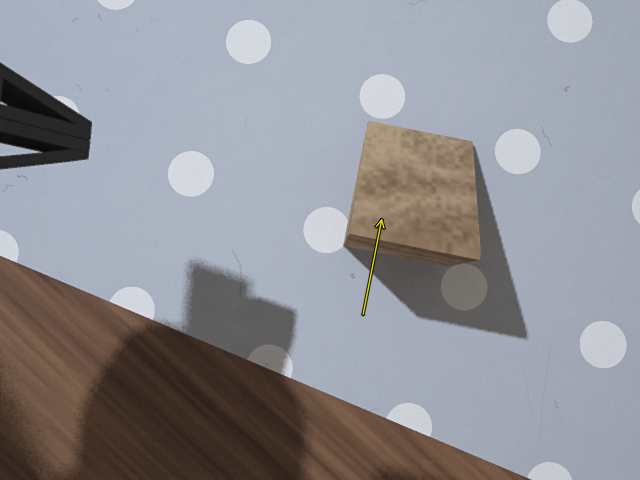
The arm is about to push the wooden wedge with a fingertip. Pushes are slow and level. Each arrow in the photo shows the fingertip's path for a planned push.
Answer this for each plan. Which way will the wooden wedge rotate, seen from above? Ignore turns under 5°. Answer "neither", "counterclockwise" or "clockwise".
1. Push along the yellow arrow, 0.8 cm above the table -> clockwise
